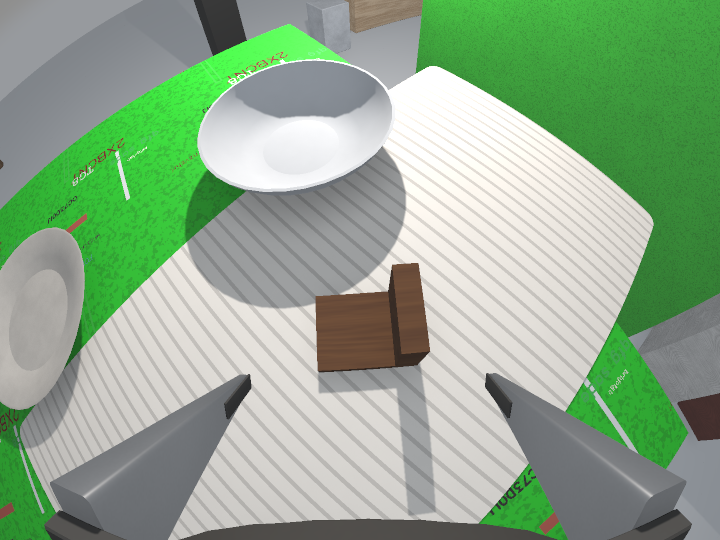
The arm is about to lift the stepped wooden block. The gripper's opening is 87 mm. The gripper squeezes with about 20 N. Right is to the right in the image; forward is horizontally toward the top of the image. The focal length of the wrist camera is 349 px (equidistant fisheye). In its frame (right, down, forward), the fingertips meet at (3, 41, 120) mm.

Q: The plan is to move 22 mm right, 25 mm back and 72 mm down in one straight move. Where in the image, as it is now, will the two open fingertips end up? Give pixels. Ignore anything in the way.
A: (329, 438) and (483, 432)

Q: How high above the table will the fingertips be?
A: 66 mm

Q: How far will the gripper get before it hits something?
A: All the way

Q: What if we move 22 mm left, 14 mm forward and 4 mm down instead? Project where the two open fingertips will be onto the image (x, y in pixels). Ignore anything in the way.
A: (205, 344) and (423, 348)

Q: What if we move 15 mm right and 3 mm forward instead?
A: (291, 374) and (521, 368)

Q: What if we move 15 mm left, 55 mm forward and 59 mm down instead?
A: (267, 295) and (418, 295)

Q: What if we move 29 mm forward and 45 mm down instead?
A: (283, 334) and (452, 333)

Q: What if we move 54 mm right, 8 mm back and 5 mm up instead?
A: (398, 407) and (609, 384)

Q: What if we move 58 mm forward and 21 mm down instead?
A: (276, 262) and (458, 260)

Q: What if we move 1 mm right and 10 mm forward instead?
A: (256, 354) and (485, 353)
